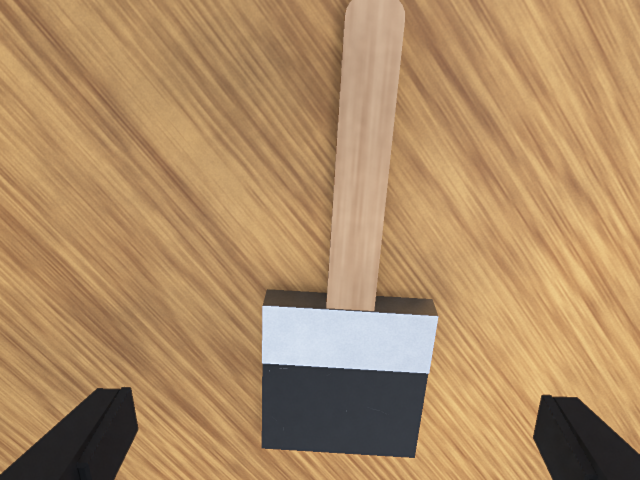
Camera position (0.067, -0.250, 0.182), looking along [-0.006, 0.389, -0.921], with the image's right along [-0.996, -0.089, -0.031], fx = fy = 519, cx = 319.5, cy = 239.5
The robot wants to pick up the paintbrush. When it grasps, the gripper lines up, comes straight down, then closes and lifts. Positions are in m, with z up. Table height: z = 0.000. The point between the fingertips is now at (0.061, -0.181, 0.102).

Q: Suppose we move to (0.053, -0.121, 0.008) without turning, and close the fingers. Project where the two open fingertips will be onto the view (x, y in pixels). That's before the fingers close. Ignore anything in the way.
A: (245, 368) and (435, 371)

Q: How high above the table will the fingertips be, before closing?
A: 0.008 m

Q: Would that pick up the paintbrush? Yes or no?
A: Yes
